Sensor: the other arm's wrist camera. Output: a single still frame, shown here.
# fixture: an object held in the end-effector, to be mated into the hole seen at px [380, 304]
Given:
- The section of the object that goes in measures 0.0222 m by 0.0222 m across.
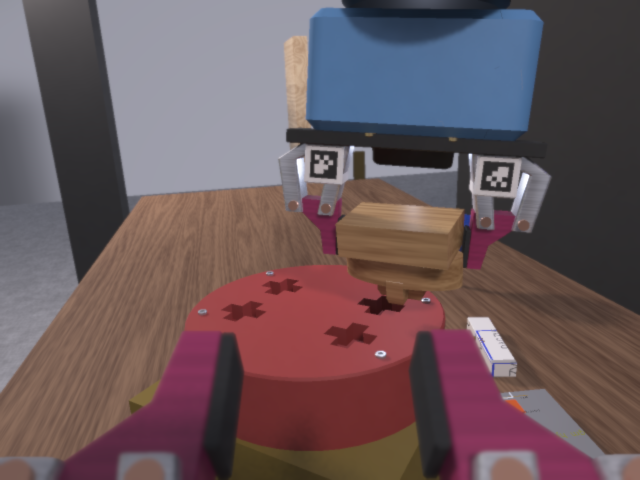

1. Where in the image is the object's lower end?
(403, 294)
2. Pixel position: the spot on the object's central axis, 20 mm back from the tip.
(401, 255)
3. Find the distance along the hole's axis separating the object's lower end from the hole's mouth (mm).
11
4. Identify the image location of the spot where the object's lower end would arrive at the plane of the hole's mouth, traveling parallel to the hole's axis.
(402, 316)
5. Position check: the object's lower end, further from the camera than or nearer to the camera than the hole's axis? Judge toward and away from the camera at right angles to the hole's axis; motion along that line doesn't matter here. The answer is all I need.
Nearer
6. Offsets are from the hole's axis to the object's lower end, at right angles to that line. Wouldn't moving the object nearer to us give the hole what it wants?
No
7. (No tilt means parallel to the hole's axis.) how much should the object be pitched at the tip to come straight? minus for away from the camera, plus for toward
+6°
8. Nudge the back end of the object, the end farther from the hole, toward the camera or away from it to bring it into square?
Away from it
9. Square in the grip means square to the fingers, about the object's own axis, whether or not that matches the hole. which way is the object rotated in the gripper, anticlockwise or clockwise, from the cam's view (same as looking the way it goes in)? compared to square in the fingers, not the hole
clockwise
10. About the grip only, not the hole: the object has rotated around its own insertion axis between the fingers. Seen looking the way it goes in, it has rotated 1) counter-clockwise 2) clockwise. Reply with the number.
2
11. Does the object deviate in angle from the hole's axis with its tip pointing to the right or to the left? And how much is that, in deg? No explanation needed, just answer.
2° right
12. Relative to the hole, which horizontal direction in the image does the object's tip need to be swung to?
Left
